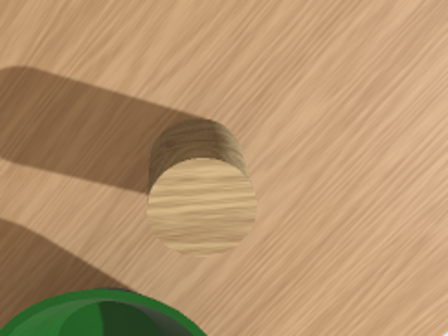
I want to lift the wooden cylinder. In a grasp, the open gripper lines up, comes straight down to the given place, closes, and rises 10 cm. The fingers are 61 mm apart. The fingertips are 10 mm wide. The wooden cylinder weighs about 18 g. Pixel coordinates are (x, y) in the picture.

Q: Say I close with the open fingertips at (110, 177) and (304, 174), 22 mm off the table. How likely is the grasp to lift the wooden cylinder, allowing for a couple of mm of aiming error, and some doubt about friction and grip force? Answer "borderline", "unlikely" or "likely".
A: likely
